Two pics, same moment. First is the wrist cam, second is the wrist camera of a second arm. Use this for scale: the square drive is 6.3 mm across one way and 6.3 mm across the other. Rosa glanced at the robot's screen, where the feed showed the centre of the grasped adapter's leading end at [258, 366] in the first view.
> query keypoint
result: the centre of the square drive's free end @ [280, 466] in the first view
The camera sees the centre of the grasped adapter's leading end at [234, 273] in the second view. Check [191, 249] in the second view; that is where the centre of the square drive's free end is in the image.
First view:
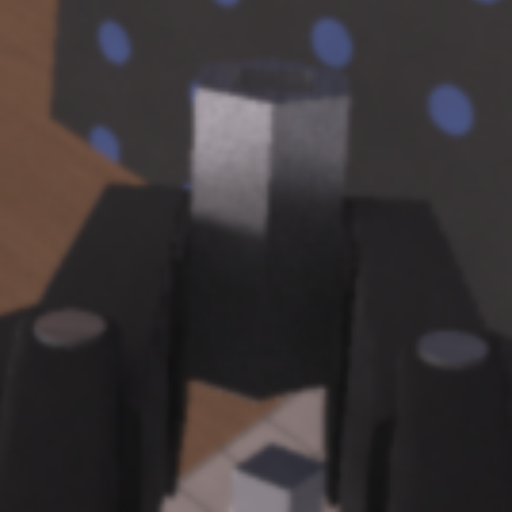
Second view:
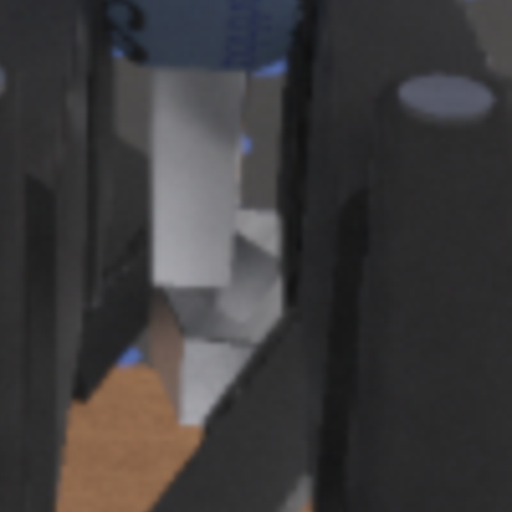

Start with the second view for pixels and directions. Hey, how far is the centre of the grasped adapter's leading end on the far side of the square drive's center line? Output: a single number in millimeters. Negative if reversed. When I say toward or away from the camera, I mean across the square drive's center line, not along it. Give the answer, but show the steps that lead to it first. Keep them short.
The second view: leading end at [234, 273], square drive at [191, 249]
The first view: leading end at [258, 366], square drive at [280, 466]
Let g be the gap along the axis, d the offset away from the second view's camera, and s the offset to the right in the second view
s ≈ 3.7 mm
In the second view it looks 1.9 mm out along the axis: 0.36 g - 0.93 d + 0.03 s = 1.9
In the first view it looks 8.8 mm out along the axis: 0.86 g + 0.44 d + 0.26 s = 8.8
Solving: g = 8.4 mm, d = 1.3 mm
=> 1.3

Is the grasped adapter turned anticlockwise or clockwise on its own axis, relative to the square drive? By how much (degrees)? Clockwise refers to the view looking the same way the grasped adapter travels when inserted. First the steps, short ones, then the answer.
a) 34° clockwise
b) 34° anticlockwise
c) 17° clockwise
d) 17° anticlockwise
Across its leading end, its midline runs from [174, 233] to [294, 314]
Matched to the square drive, that would run from [160, 270] to [307, 276]
So it's rolled about 34° anticlockwise
=> b
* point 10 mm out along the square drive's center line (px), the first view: [286, 367]
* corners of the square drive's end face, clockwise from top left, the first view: [231, 468], [271, 441], [328, 463], [289, 491]
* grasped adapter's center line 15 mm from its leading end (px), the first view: [266, 210]
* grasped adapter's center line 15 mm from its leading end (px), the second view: [228, 329]
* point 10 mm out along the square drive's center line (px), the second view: [189, 290]
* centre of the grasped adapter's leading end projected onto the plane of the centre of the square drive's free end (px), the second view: [237, 238]
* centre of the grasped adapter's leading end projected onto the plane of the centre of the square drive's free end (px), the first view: [254, 448]
